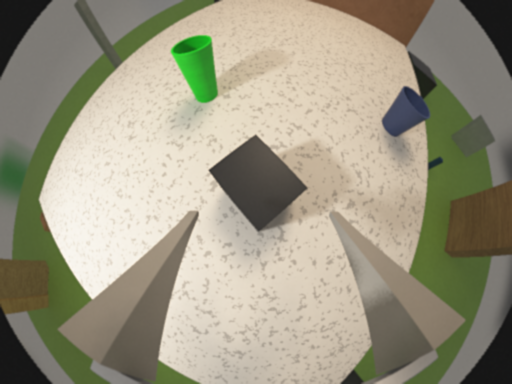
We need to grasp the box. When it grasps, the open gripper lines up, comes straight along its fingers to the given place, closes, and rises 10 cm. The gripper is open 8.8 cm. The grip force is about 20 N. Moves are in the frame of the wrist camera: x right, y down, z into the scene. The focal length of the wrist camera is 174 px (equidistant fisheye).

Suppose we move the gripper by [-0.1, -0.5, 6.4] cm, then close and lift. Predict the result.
It slips out as the fingers close.

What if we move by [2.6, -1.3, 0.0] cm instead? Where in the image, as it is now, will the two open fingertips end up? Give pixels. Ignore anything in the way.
[237, 193] and [361, 194]

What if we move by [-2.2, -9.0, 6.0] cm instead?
[200, 122] and [282, 120]

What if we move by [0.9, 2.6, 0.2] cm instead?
[213, 249] and [336, 247]

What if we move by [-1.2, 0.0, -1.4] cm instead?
[173, 214] and [321, 217]
